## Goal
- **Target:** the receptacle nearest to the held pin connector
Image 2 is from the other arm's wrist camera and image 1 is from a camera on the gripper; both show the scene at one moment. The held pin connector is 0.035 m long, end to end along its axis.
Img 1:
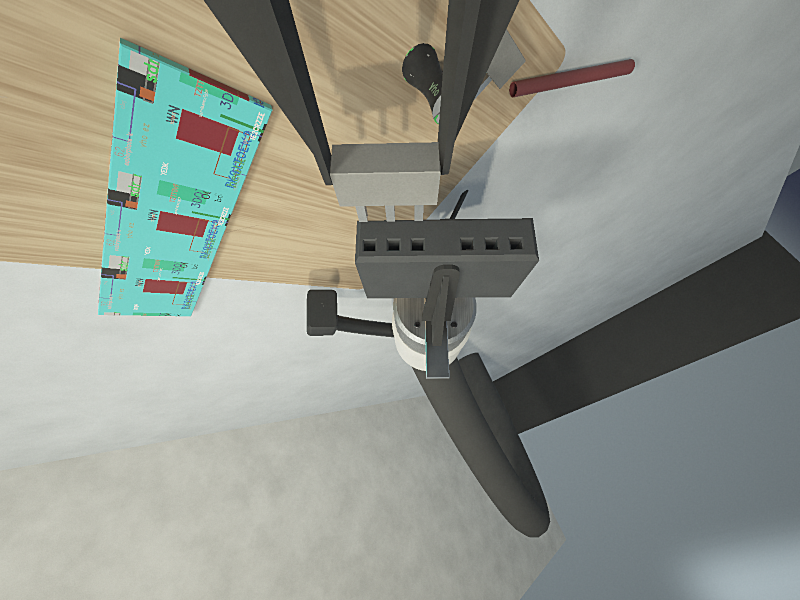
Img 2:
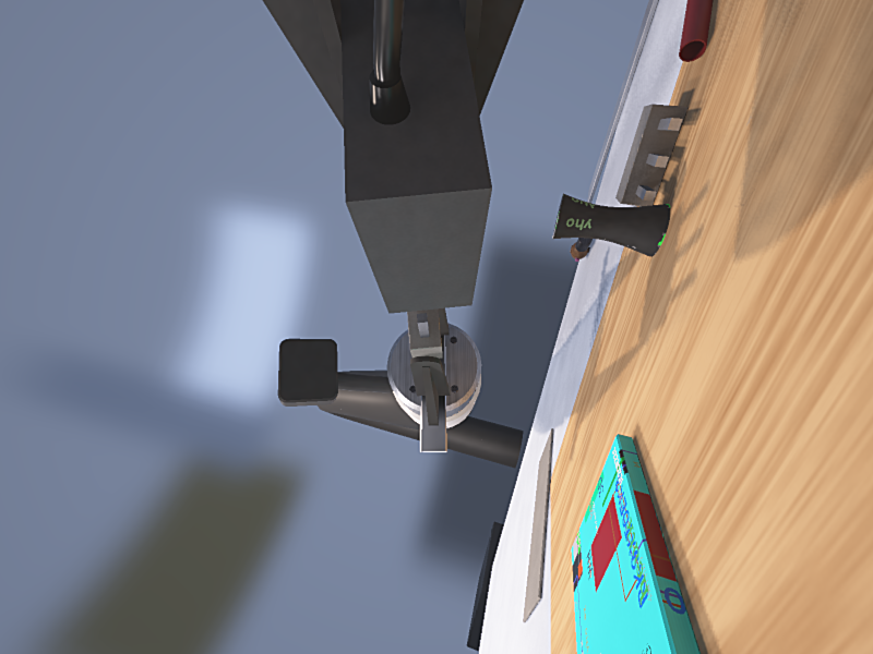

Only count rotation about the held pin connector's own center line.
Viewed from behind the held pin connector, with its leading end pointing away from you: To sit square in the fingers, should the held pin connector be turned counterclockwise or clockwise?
Counterclockwise

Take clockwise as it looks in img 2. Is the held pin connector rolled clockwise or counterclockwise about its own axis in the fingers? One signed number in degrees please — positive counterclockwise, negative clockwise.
5

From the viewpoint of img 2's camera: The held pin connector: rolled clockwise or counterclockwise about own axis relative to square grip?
Counterclockwise

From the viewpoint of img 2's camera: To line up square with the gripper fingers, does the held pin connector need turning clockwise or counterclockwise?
Clockwise
